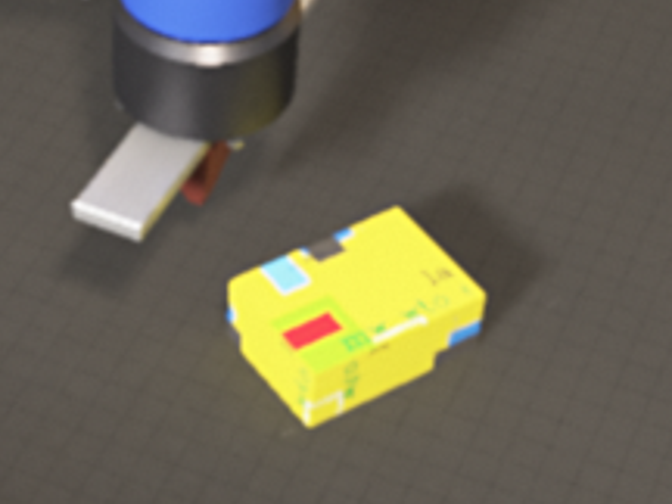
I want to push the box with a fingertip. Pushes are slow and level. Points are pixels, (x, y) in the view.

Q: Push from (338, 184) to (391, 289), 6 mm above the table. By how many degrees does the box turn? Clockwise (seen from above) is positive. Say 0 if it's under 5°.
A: 29
